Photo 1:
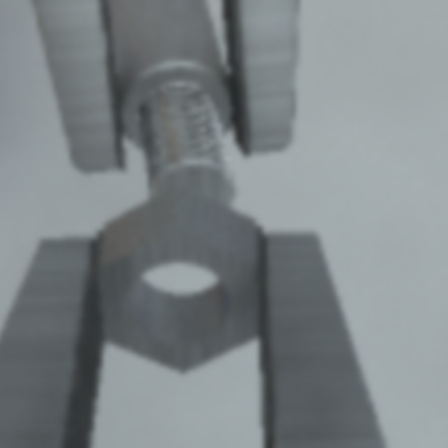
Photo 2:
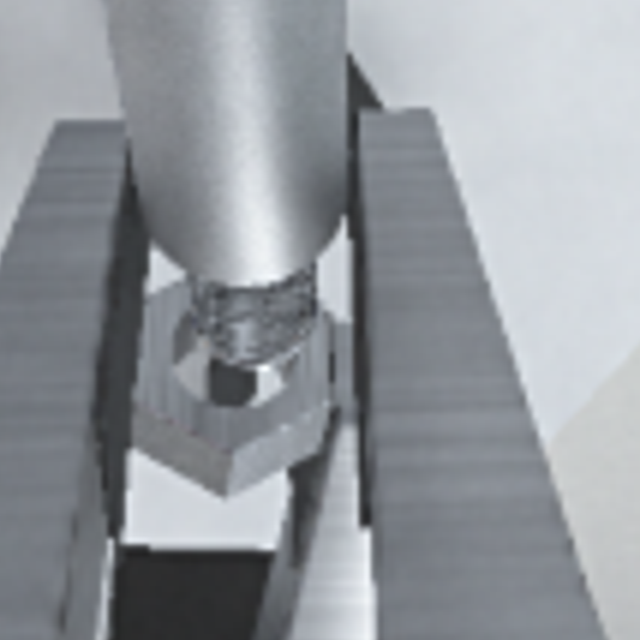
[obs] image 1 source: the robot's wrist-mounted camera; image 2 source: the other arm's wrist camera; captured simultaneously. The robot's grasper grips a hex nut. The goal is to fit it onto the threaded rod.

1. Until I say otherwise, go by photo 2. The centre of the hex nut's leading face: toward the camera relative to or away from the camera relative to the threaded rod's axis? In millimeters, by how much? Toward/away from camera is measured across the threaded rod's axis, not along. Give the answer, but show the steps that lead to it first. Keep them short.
Photo 2: leading end at [233, 350], threaded rod at [256, 312]
Photo 1: leading end at [182, 255], threaded rod at [193, 196]
Let g be the gap along the axis, d the offset away from photo 2's camera, and s the offset to the right in photo 2
s ≈ -2.7 mm
In photo 2 it looks 3.4 mm out along the axis: 0.45 g - 0.89 d - 0.02 s = 3.4
In photo 1 it looks 7.2 mm out along the axis: 0.59 g + 0.79 d + 0.17 s = 7.2
Solving: g = 10.7 mm, d = 1.7 mm
Final answer: 1.7 mm away
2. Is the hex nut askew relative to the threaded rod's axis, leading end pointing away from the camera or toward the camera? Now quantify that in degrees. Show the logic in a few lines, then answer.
Leading end at [233, 350]
10 mm back along its center line: [225, 397]
If it were straight, that would be at [238, 393]
The difference has a component of 3.1 px toward the camera
At about 9.05 px/mm, that's 3.1 / 9.05 = 0.3 mm
Its rear end leans asin(0.3 / 10) = 2° that way, so its leading end points away from the camera
Final answer: 2° away
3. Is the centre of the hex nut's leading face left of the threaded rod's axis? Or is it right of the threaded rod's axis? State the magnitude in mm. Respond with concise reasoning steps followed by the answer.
Leading end at [233, 350], threaded rod at [256, 312]
Gap along the axis ≈ 10.7 mm
Pushed straight on, it lands at [226, 299]
Its miss has a component of 28.5 px left
Scale that way ≈ 10.66 px/mm
Offset = 28.5 / 10.66 = 2.7 mm
Final answer: 2.7 mm left
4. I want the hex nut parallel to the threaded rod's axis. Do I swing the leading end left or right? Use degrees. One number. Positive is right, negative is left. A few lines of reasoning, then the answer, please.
Leading end at [233, 350]
10 mm back along its center line: [225, 397]
If it were straight, that would be at [238, 393]
The difference has a component of 13.3 px left
At about 9.72 px/mm, that's 13.3 / 9.72 = 1.4 mm
Its rear end leans asin(1.4 / 10) = 8° that way, so its leading end points right
Final answer: -8
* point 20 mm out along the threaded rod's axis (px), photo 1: [212, 290]
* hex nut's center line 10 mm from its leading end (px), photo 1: [179, 303]
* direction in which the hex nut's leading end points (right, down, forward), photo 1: [-0.02, -0.51, 0.86]
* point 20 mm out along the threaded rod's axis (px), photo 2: [265, 401]
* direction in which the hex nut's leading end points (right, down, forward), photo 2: [0.12, -0.65, -0.75]
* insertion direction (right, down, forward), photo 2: [-0.01, -0.61, -0.79]
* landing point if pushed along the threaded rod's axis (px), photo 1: [173, 206]
